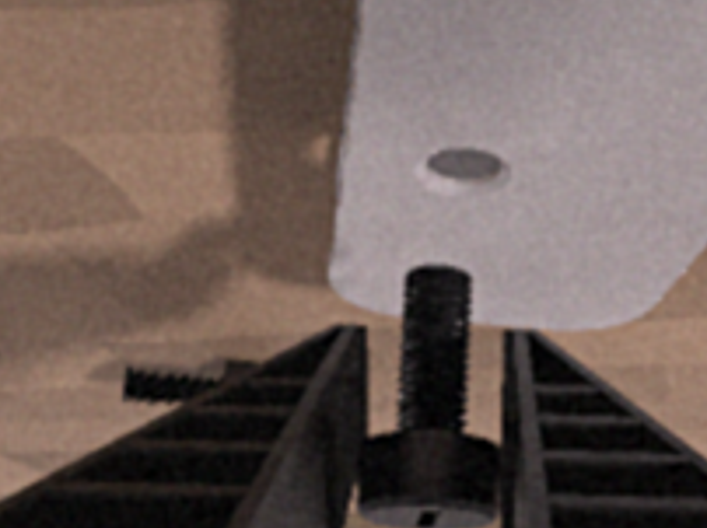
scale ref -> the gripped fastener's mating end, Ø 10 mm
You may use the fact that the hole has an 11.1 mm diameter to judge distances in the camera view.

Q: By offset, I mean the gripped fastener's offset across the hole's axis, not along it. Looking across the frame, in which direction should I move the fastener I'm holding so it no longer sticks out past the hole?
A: To the right.

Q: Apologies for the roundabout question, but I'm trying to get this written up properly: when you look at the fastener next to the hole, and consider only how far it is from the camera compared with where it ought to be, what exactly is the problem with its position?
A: It's too far from the camera

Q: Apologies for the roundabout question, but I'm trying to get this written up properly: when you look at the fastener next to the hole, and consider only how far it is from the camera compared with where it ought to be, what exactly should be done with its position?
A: Move it closer to the camera

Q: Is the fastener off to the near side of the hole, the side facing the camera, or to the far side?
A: far
